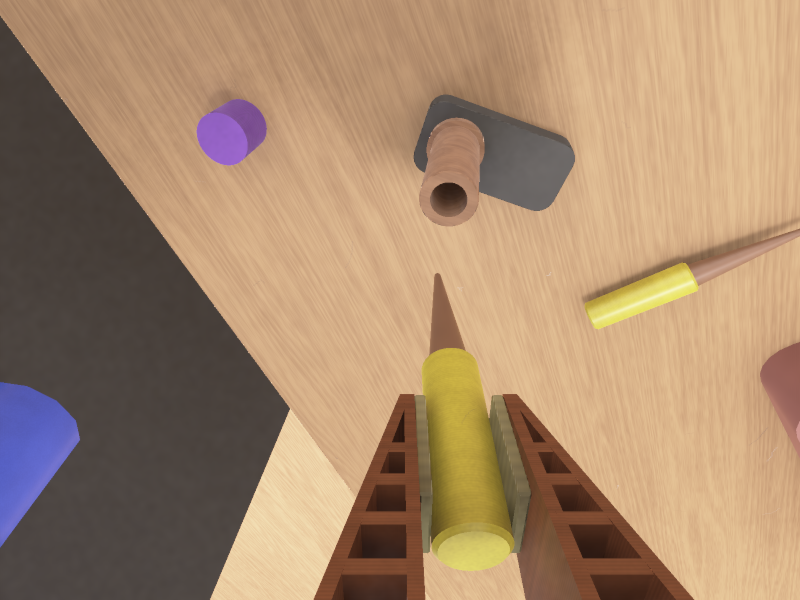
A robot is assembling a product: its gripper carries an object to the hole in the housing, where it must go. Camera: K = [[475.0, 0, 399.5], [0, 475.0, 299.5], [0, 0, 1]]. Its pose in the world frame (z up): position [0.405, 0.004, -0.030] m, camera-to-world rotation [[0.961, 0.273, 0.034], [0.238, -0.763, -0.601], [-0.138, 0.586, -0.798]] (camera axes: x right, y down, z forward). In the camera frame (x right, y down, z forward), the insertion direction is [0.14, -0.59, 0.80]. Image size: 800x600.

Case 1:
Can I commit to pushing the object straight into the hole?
No. Tilt the object's tail end 8° left and 4° to the far side, pivoting on its tip. Shift the object 24.9 mm to the near side. Then guide it straight in.
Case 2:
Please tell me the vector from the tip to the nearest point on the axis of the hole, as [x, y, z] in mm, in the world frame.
[-4.1, 24.6, 0.0]
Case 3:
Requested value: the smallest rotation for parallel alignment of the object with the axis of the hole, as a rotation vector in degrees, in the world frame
[5, -7, 0]
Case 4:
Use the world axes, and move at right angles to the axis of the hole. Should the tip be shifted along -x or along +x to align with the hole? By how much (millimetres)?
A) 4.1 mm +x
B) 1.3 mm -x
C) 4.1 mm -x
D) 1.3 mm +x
C
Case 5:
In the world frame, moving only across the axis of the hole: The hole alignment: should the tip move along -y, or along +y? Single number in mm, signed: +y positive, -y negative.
24.6
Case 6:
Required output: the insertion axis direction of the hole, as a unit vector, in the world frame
[0.00, 0.00, -1.00]
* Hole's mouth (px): [448, 200]
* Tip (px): [437, 275]
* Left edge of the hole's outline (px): [430, 197]
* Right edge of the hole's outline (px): [467, 202]
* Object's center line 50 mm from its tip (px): [450, 374]
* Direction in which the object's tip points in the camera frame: [0.00, -0.55, 0.84]
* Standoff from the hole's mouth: 7.4 mm
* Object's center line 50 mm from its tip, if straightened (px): [423, 380]
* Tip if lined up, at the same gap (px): [447, 209]
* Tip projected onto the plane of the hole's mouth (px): [439, 264]
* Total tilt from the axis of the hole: 9°
